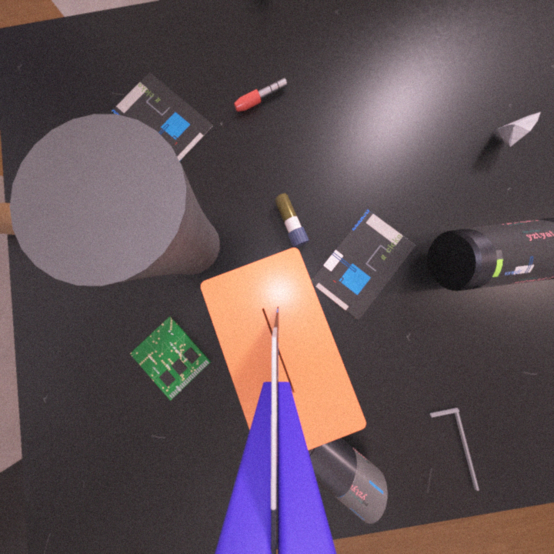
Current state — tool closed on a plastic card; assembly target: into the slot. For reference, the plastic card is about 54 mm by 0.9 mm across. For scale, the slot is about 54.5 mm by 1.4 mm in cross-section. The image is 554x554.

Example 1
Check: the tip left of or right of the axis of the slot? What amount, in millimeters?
0.0 mm

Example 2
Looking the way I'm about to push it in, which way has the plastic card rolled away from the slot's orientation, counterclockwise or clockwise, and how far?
Clockwise, 20.9°.

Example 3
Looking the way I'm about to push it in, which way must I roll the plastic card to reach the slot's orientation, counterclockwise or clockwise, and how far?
Counterclockwise, 20.9°.
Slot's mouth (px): (278, 349)
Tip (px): (277, 350)
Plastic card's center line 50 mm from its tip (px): (276, 389)
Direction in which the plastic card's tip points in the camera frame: [0.01, 0.08, 1.00]
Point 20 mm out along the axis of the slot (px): (277, 361)
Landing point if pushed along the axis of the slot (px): (277, 349)
